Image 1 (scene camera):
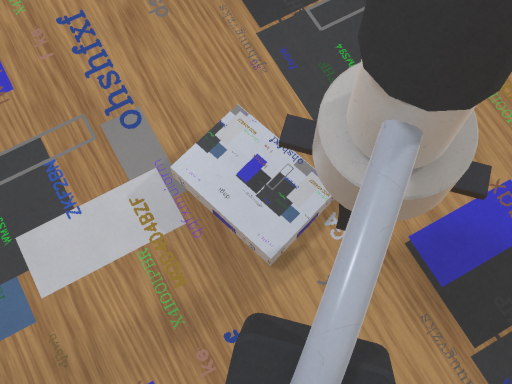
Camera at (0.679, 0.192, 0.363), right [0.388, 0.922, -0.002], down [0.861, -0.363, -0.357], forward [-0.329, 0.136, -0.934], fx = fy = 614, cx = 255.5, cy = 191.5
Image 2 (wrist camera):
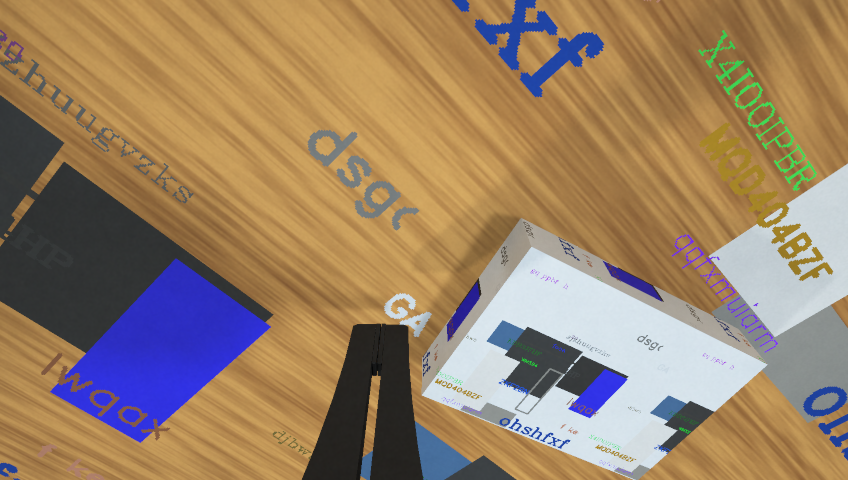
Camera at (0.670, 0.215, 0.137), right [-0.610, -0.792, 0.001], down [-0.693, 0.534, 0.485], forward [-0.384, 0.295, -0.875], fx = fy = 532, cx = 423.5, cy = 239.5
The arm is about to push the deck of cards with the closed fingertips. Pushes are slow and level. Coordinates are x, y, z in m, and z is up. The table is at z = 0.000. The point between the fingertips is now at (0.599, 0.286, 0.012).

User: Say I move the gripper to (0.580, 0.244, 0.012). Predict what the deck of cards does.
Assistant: It slides, and turns clockwise by about 20° (seen from above).

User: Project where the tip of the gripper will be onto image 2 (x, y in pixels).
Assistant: (532, 300)

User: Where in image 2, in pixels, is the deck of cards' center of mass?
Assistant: (584, 361)
